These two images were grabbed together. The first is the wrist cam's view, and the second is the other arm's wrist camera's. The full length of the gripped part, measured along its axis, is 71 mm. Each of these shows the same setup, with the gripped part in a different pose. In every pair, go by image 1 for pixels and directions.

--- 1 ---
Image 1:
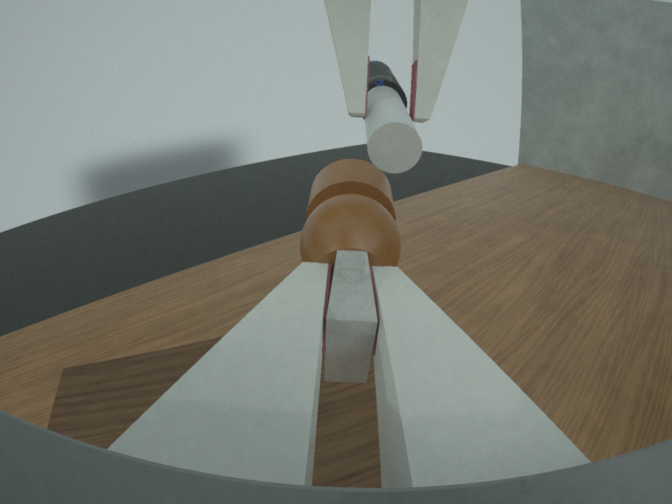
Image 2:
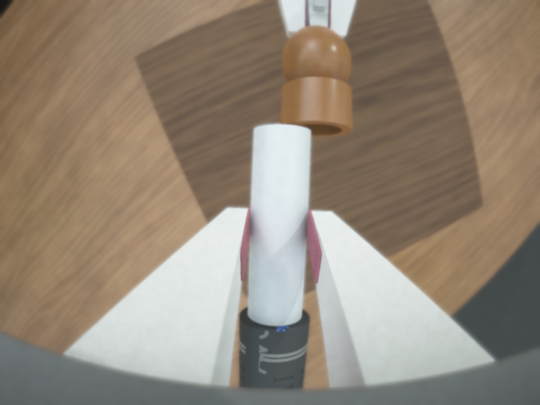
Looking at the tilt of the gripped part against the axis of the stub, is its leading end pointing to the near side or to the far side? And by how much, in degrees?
1° to the near side

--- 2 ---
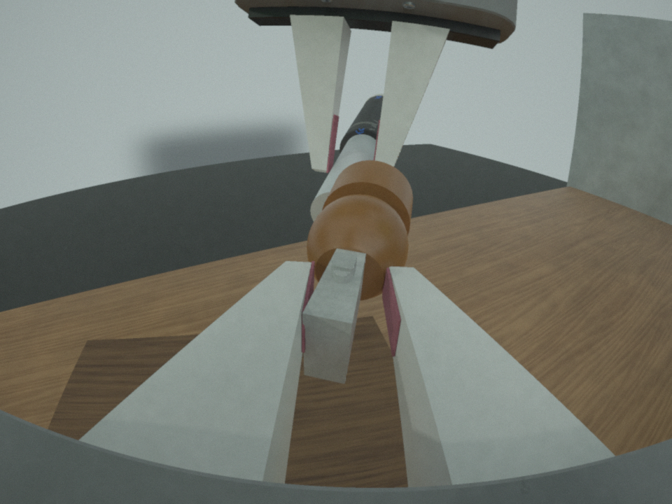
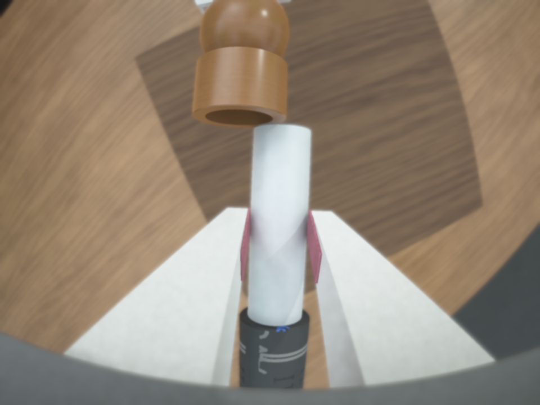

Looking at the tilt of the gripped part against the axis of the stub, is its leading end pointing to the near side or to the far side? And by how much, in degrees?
0°

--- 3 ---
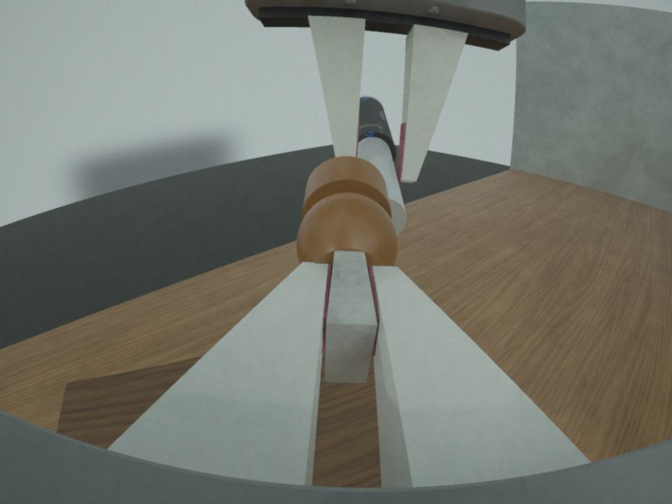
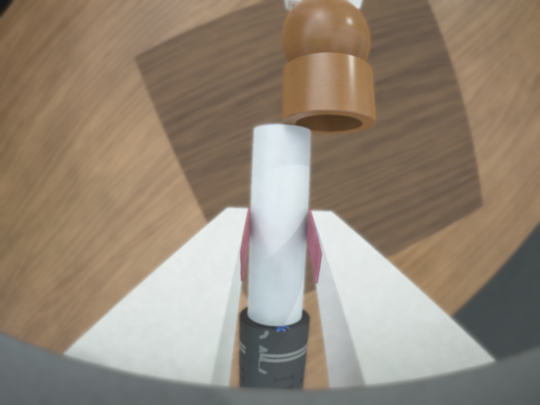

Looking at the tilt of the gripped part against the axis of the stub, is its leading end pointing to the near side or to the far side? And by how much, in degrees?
2° to the near side

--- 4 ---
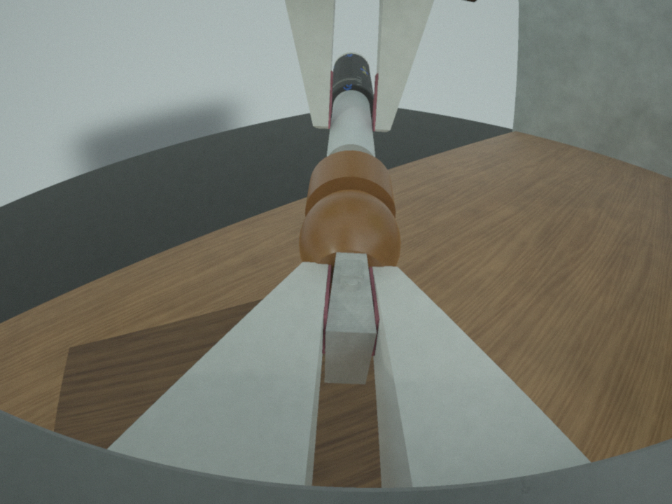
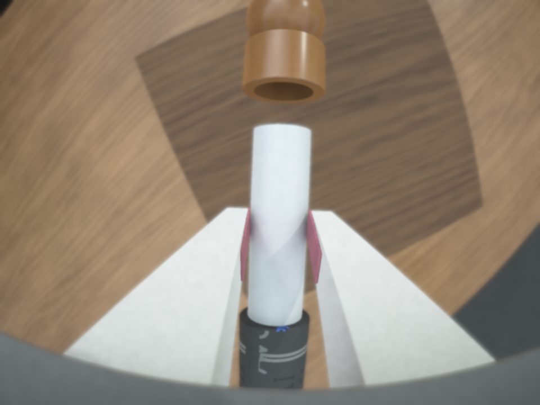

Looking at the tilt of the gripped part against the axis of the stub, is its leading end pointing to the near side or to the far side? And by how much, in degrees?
0°
